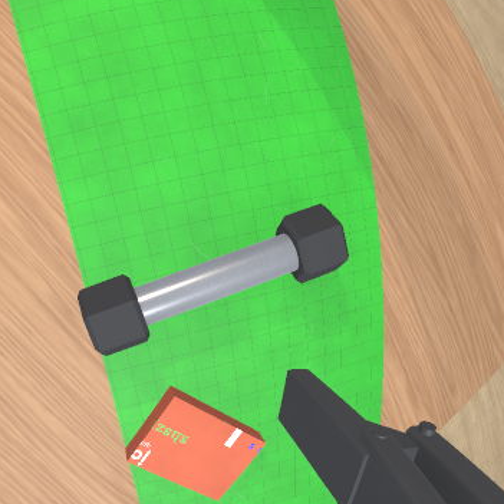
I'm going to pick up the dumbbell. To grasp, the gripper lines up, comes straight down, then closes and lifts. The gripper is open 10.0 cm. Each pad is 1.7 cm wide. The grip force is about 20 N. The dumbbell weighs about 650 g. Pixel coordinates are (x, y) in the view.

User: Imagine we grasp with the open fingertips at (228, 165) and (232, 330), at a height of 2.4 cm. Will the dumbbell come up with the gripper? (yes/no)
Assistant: no
